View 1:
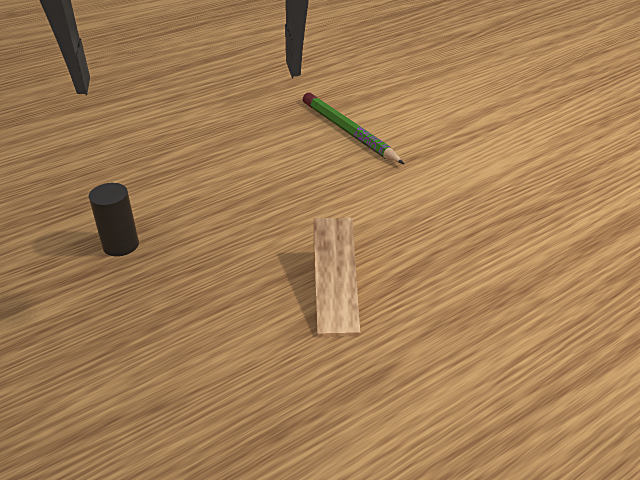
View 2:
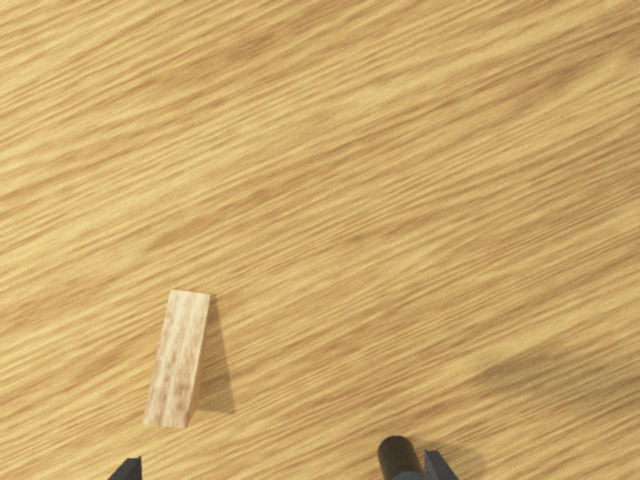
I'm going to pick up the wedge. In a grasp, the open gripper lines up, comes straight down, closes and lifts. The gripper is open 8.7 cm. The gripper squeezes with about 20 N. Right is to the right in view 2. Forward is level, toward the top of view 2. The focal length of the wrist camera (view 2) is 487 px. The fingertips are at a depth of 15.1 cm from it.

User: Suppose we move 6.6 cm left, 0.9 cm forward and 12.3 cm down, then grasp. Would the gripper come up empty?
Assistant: Yes.

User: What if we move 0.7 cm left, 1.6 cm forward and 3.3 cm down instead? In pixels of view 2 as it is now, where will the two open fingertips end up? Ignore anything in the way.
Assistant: (153, 390) and (386, 385)
